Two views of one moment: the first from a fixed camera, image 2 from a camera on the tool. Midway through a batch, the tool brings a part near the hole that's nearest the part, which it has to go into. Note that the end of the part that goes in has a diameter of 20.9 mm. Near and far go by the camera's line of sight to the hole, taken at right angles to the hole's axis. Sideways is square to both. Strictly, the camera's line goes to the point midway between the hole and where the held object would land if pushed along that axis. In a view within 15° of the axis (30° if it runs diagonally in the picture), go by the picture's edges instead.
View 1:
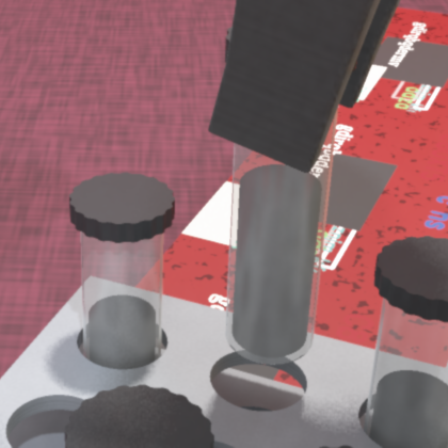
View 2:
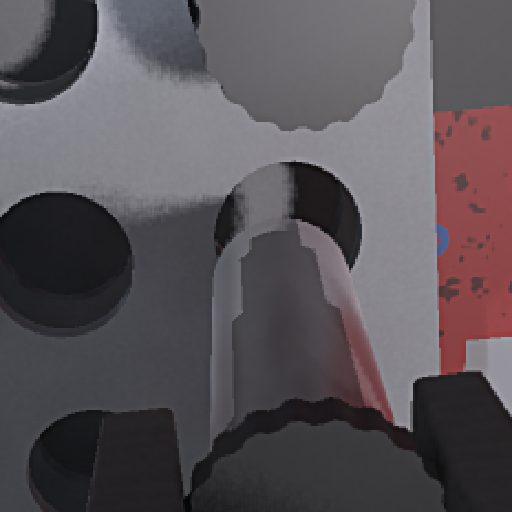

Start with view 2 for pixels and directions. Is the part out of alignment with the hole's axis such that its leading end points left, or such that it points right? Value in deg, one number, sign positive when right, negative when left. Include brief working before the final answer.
Leading end at (280, 284)
50 mm back along its center line: (299, 418)
If it were straight, that would be at (330, 409)
The difference has a component of 32.1 px left
At about 8.6 px/mm, that's 32.1 / 8.6 = 3.7 mm
Its tail end leans asin(3.7 / 50) = 4° that way, so its leading end points right
So: +4
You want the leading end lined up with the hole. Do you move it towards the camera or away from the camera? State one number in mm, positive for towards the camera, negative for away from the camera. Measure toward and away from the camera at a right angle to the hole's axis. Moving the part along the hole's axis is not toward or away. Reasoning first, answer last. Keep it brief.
View 2: leading end at (280, 284), hole at (288, 237)
View 1: leading end at (268, 337), hole at (258, 379)
Let g be the gap along the axis, d the offset away from view 2's camera, and s the offset to the right in view 2
s ≈ -4.0 mm
In view 2 it looks 5.8 mm out along the axis: 0.28 g + 0.96 d + 0.03 s = 5.8
In view 1 it looks 10.1 mm out along the axis: 0.78 g + 0.03 d + 0.63 s = 10.1
Solving: g = 16.1 mm, d = 1.5 mm
So: +1.5
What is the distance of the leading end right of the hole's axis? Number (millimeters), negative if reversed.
-4.0
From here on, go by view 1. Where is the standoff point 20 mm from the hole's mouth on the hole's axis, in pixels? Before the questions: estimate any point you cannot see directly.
(263, 314)
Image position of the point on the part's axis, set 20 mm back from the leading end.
(273, 272)
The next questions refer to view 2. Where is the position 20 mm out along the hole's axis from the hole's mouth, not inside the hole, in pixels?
(304, 271)
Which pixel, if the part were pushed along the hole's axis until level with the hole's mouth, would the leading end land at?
(269, 255)
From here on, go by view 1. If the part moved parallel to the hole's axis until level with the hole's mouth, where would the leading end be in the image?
(264, 389)
